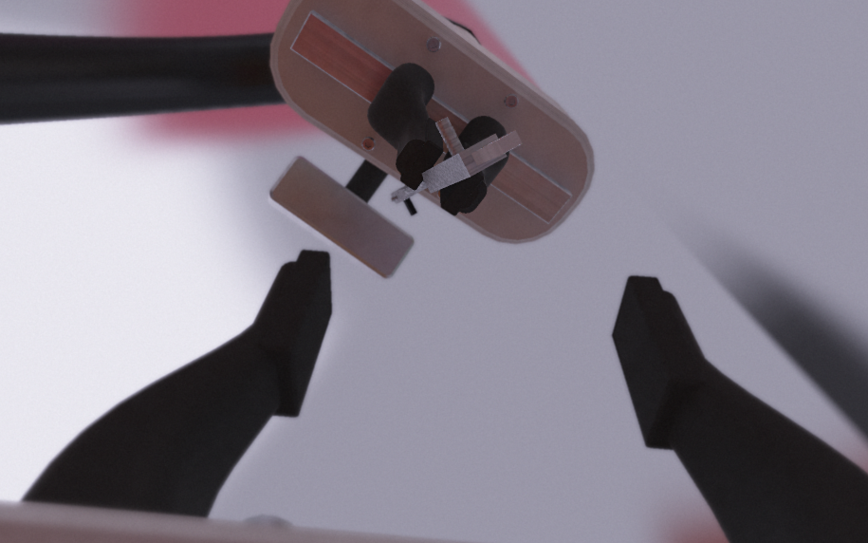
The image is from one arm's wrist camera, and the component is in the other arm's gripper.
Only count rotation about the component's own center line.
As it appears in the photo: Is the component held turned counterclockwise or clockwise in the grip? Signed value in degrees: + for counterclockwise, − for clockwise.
-30.4
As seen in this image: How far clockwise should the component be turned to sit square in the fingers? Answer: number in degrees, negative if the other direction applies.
-30.4
